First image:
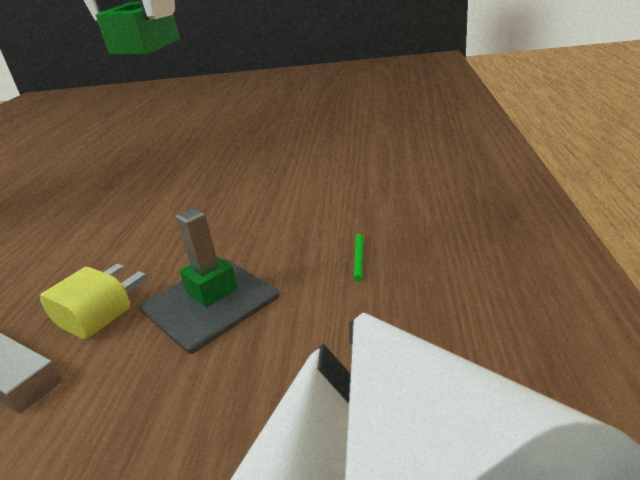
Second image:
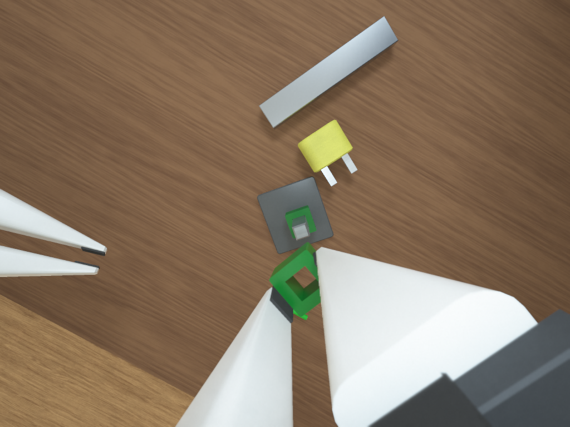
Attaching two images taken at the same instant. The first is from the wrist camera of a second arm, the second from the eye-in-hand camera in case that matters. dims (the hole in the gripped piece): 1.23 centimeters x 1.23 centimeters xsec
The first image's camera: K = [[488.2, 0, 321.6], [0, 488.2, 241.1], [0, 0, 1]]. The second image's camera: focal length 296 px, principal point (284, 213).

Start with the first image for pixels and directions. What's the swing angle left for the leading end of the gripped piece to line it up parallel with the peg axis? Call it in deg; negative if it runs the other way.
+2
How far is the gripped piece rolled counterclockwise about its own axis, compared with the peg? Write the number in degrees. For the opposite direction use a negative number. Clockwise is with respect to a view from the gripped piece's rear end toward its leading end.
+21
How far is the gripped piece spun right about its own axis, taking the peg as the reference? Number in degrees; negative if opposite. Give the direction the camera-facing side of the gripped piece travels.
+21
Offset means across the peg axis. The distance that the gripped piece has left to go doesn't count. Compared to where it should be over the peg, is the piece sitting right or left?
right
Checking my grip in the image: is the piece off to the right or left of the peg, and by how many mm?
Right, 1.6 mm
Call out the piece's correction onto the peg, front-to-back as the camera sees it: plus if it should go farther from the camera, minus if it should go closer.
-1.4 mm
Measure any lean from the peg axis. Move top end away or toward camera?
away
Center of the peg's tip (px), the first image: (189, 213)
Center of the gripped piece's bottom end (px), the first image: (145, 46)
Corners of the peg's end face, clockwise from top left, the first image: (178, 214), (192, 208), (201, 212), (186, 219)
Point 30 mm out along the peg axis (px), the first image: (175, 163)
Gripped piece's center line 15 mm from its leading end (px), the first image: (134, 11)
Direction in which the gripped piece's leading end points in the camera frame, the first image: [0.11, 0.80, 0.59]
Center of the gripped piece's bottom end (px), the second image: (305, 272)
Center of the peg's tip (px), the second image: (301, 231)
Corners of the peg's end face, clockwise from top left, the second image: (293, 228), (304, 224), (308, 235), (297, 239)
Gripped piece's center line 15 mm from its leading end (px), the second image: (303, 282)
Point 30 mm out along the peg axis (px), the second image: (301, 241)
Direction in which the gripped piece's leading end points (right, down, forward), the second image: [0.12, -0.12, 0.99]
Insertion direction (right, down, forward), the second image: [0.04, -0.16, 0.99]
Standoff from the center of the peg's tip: 87.7 mm
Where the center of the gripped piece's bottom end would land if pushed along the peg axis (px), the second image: (302, 234)
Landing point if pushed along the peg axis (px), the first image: (192, 211)
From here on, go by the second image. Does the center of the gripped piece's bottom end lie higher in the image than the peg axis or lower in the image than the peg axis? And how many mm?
Lower, 1.7 mm
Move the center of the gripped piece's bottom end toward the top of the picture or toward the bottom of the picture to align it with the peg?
Up
